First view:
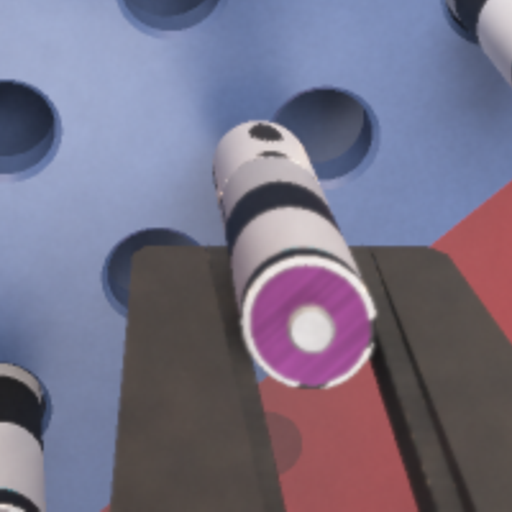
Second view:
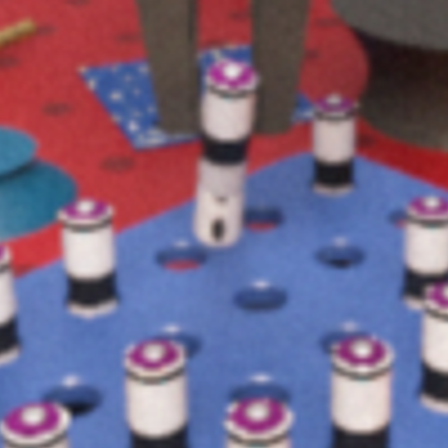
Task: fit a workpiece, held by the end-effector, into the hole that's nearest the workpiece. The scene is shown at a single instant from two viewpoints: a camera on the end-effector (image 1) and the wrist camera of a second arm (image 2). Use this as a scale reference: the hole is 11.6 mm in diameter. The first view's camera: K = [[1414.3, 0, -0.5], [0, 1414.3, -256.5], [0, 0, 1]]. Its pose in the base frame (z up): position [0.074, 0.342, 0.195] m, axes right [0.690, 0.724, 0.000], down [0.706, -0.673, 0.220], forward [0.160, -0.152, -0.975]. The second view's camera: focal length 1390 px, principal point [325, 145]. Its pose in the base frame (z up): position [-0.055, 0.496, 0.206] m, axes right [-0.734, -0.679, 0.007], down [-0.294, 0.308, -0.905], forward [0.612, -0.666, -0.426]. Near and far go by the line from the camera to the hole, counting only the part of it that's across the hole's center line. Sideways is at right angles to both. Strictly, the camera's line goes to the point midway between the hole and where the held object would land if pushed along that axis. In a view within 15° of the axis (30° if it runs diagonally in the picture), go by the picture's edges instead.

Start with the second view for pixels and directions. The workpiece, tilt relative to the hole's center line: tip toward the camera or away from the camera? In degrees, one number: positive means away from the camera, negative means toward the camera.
14
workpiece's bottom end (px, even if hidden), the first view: [259, 167]
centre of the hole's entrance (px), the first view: [323, 138]
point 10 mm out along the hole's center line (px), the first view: [344, 184]
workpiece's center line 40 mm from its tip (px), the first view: [303, 305]
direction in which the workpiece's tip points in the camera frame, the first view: [0.09, 0.02, 1.00]
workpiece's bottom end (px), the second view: [217, 230]
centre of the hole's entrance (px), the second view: [181, 256]
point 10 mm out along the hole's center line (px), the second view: [179, 217]
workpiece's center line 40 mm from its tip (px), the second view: [230, 90]
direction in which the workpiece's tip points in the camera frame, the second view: [-0.11, 0.78, 0.62]
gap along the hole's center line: 6.3 mm
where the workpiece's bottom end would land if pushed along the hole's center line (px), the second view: [218, 254]
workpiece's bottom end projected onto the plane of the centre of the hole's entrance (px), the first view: [250, 139]
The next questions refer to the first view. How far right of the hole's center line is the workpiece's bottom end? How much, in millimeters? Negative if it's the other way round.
-7.8
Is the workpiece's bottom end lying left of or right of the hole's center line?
left
